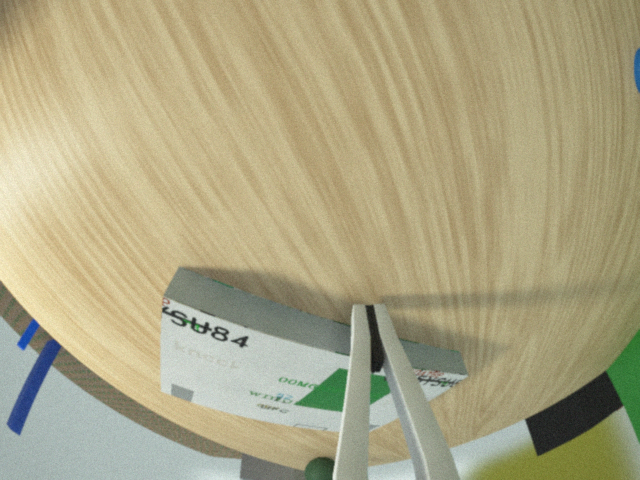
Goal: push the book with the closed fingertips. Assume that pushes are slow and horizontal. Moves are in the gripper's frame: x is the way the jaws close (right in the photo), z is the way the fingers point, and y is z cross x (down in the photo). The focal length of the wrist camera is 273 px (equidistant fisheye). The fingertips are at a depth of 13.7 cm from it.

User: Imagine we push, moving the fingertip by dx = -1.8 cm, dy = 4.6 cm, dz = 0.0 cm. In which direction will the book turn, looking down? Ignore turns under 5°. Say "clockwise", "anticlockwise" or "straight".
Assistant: straight
